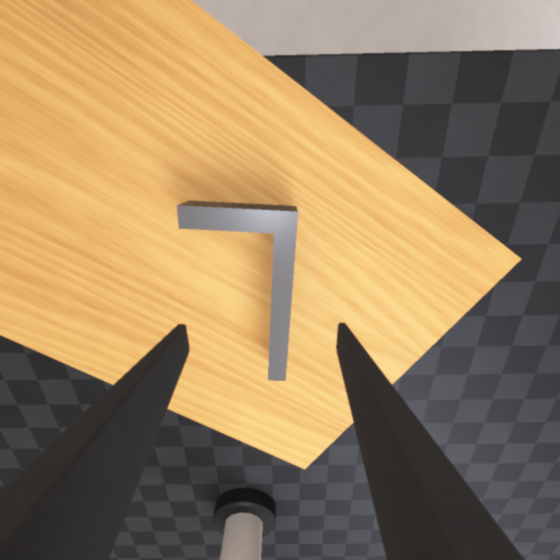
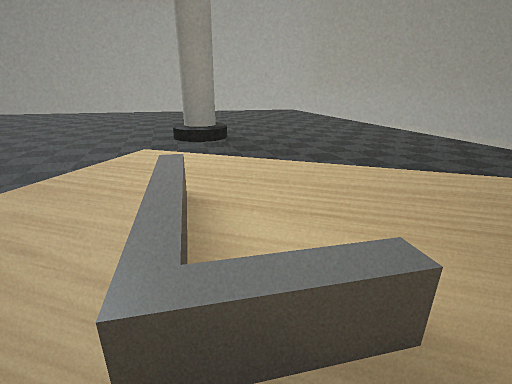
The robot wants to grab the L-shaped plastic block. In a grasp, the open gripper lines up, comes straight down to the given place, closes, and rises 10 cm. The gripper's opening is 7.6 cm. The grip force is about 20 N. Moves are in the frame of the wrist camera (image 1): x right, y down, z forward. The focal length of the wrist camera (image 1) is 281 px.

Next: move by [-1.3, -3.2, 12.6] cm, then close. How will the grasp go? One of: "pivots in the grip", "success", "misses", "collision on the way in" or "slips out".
success

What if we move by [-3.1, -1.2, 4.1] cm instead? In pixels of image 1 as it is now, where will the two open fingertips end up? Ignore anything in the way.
[161, 306] and [277, 305]

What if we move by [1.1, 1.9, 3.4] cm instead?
[223, 355] and [344, 355]

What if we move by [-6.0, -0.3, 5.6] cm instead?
[129, 317] and [236, 316]

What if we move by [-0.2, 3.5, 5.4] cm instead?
[209, 371] and [317, 370]
